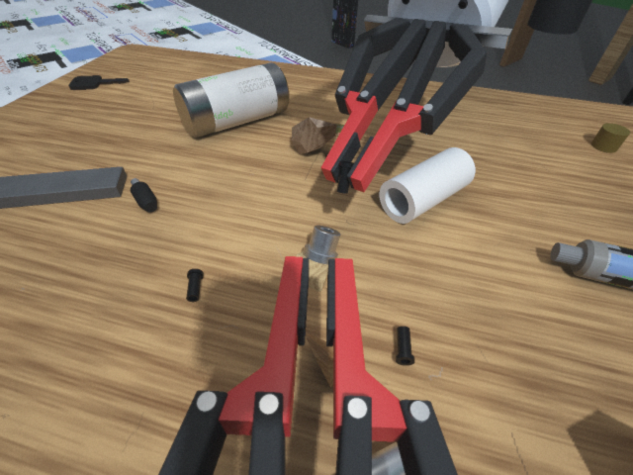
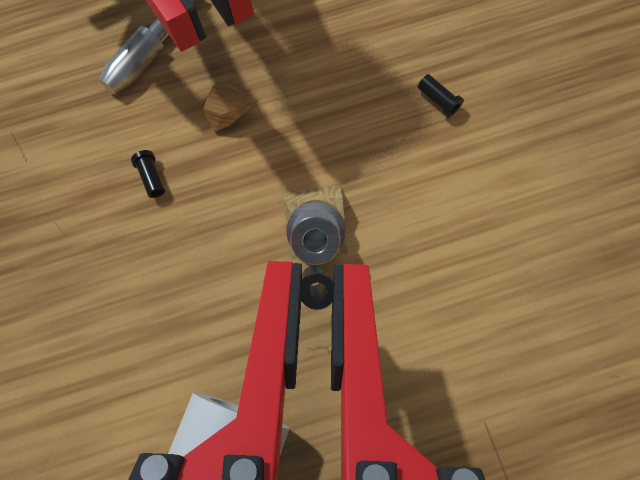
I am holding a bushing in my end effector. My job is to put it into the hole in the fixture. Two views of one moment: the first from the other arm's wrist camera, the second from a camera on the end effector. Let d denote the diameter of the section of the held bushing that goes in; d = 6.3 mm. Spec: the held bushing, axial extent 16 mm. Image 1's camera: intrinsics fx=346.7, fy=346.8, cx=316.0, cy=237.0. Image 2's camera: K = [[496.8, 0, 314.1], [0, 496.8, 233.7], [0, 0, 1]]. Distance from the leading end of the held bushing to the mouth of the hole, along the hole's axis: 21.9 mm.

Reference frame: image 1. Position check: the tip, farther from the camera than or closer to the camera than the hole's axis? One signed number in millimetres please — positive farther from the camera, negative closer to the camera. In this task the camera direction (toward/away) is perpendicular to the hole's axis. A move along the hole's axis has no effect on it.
+3.7

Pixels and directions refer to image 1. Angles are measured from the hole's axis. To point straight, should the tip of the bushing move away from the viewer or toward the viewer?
toward

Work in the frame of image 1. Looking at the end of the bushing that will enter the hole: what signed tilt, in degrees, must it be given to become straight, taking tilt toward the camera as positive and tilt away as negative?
5°

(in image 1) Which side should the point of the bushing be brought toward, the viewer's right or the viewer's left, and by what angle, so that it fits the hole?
The viewer's left, 7°

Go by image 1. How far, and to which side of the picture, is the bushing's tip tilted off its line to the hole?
7° to the right
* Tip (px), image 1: x=342, y=192
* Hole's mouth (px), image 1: x=327, y=229
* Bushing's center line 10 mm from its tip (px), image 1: x=345, y=173
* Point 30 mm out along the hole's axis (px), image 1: x=343, y=177
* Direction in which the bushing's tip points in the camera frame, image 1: [-0.15, 0.93, 0.33]
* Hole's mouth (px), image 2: x=315, y=241
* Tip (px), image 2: x=313, y=277
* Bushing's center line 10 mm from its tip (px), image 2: x=315, y=285
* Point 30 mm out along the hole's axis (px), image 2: x=313, y=272
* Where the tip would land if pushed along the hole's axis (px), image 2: x=314, y=254
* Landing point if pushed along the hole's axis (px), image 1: x=330, y=229

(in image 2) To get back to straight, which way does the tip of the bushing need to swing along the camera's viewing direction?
Toward the camera

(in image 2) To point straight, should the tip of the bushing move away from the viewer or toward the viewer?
toward

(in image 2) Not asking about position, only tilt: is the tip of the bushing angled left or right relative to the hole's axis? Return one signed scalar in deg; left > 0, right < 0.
+4

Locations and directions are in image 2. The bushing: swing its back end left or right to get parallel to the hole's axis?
Left
